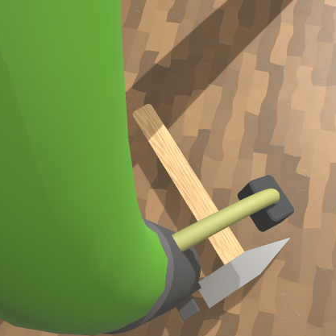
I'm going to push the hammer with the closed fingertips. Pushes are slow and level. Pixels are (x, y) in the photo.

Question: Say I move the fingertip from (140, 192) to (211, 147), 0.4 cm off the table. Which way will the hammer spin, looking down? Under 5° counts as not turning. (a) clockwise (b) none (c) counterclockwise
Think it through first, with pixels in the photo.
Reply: In the photo, it goes mostly right.
The center of mass is at (232, 261).
The push's line passes above the center of mass.
Pushing right, above the center of mass, turns it clockwise.
Answer: a
